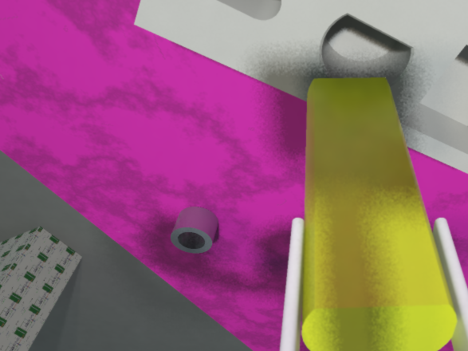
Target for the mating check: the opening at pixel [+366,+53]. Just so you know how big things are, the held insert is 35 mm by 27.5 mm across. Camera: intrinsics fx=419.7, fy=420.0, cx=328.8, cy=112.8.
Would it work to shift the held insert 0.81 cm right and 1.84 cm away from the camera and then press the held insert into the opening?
Not yet. That move goes the wrong way. Tilt the held insert's rear end 3° left, pivoting on its tip. Turn it 28° clockwise, as seen from its rear end. Move the held insert 0.81 cm right and 1.84 cm toward the camera. Then guide it straight in.
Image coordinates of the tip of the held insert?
(349,98)
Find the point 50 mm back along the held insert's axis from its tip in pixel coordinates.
(360,183)
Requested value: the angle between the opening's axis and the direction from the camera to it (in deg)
28°
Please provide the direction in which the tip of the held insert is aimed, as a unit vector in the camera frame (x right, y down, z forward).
[-0.03, -0.57, 0.82]
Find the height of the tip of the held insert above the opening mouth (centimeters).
0.37 cm
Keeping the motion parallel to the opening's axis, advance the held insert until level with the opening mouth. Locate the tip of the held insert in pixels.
(348,93)
